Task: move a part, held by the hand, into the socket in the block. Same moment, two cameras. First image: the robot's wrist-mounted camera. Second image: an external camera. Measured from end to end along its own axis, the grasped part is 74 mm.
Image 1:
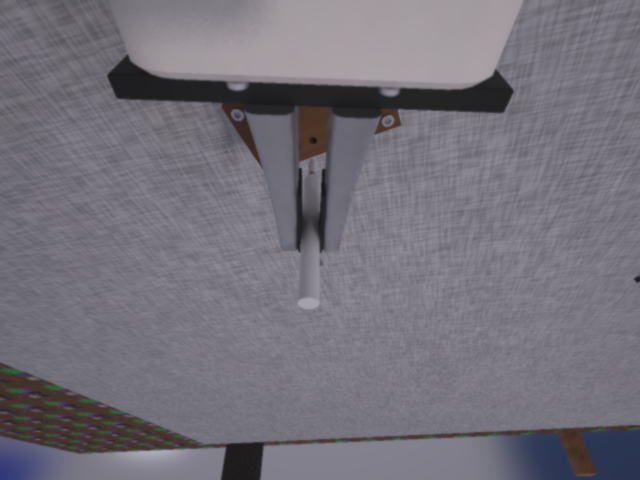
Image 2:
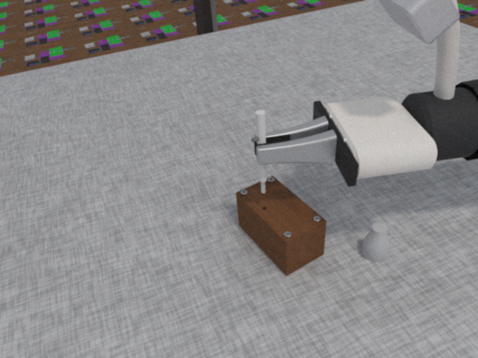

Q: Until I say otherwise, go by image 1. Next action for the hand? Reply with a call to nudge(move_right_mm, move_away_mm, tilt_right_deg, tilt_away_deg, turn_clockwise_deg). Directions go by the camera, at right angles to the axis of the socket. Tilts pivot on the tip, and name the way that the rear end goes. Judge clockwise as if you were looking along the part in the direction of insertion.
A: nudge(0.0, 0.0, 0, 0, 0)
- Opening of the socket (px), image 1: (313, 140)
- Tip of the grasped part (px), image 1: (312, 162)
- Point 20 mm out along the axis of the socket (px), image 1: (312, 165)
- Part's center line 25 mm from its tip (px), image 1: (311, 198)
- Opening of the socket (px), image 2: (264, 208)
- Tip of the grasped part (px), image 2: (263, 192)
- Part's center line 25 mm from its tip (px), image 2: (262, 167)
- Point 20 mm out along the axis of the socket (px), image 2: (263, 190)
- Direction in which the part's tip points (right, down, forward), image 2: [0.07, 0.78, 0.62]
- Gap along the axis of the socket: 18 mm
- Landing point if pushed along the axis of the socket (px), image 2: (264, 208)
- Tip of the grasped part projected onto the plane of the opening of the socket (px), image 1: (313, 140)
